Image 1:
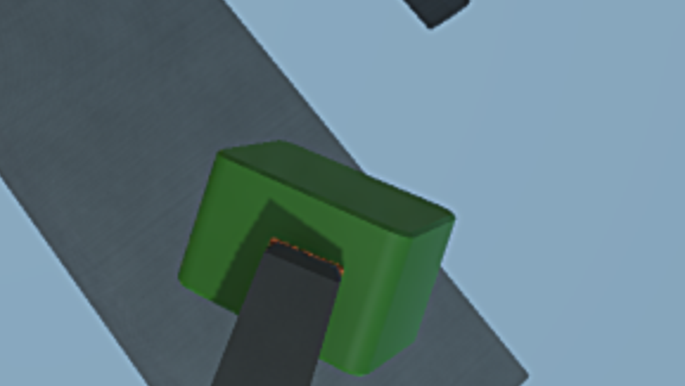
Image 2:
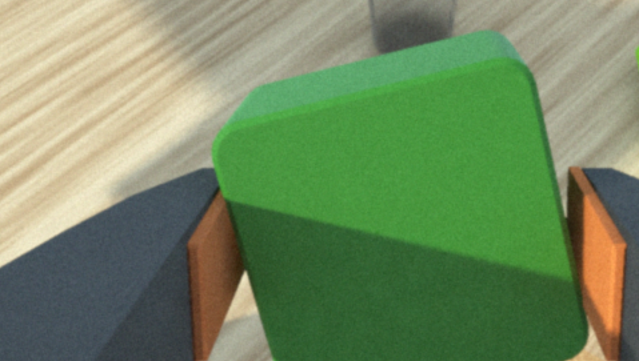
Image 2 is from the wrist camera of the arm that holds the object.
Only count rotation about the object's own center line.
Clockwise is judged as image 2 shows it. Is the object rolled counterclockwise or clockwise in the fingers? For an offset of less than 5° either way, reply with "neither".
Counterclockwise

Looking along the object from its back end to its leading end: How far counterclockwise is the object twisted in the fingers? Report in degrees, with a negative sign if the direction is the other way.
+14

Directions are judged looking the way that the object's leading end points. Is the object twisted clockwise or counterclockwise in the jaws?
Counterclockwise
